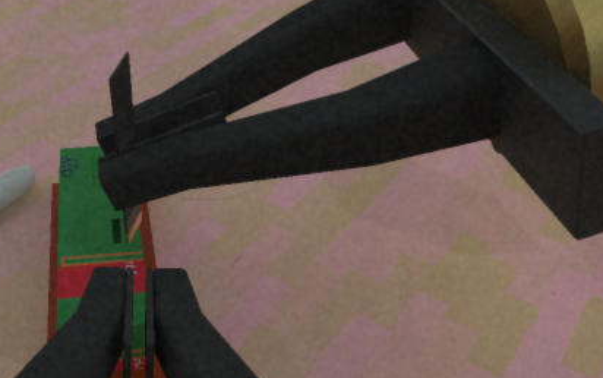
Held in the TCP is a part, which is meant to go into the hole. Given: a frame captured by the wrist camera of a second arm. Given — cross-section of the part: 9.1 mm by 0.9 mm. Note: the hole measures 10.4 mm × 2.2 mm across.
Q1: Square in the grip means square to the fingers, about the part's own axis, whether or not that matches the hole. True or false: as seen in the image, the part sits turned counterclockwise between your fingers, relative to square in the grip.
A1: False

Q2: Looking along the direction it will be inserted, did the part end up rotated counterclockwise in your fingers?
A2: No

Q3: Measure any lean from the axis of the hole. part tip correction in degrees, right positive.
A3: -2

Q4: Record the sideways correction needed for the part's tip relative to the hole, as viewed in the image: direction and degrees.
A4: Left, 2°

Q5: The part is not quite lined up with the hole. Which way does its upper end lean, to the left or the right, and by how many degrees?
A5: To the left, 2°

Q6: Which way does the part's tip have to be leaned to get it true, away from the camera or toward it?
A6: Toward

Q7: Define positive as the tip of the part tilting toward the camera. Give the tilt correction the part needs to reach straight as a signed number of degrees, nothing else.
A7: 12

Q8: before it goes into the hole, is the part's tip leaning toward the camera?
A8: no

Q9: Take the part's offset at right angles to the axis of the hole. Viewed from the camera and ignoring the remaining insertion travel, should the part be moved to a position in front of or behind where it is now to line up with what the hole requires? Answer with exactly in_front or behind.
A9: behind

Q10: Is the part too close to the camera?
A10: Yes.

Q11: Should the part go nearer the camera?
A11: No

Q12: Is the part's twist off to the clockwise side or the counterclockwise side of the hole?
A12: clockwise

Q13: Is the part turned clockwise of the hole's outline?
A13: Yes.

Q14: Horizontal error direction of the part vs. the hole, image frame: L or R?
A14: R

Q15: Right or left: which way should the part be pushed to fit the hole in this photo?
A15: It should be pushed to the left.
